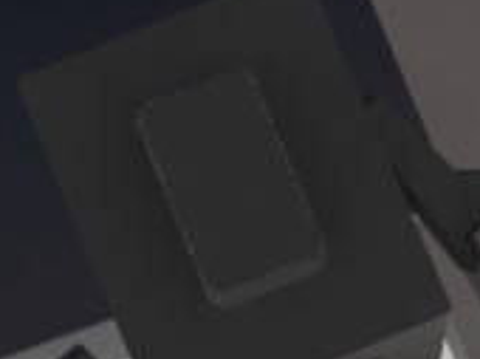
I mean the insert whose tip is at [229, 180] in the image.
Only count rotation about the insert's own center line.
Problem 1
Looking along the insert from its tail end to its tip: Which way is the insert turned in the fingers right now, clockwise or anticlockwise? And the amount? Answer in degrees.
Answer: 19° anticlockwise

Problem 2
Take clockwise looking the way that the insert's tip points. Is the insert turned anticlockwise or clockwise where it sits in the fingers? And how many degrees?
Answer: 19° anticlockwise

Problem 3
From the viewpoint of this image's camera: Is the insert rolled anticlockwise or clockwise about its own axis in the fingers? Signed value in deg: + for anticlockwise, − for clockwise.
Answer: -19
